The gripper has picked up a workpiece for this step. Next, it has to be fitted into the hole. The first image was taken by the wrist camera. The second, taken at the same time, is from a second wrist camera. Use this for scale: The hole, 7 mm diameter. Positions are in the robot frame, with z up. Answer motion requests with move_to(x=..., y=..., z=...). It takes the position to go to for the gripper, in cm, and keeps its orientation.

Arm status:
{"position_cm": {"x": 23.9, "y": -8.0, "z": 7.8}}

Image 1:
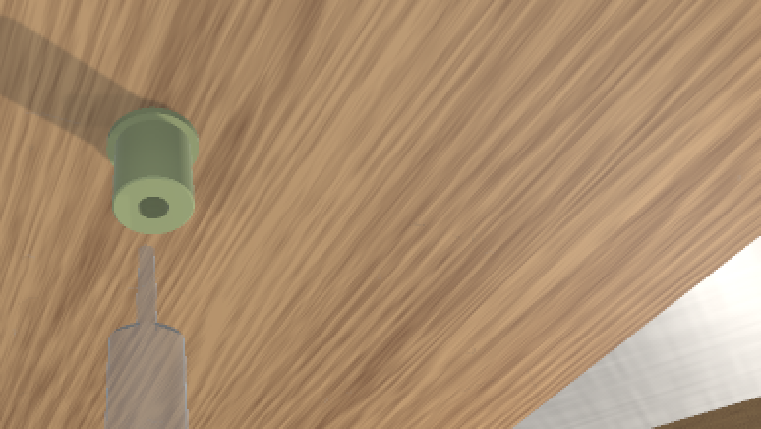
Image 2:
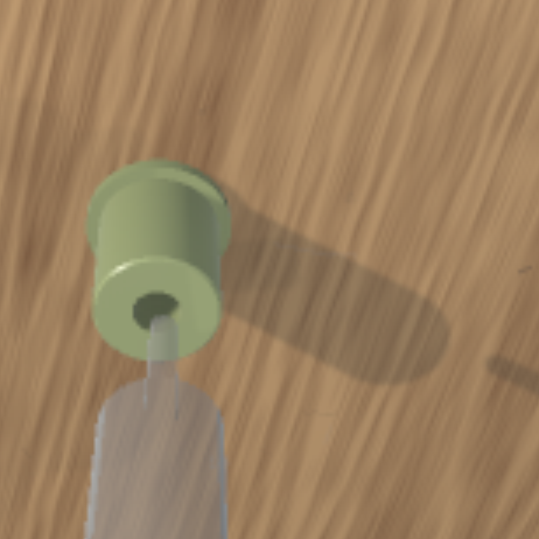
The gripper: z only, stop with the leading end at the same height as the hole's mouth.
move_to(x=23.9, y=-8.0, z=7.0)
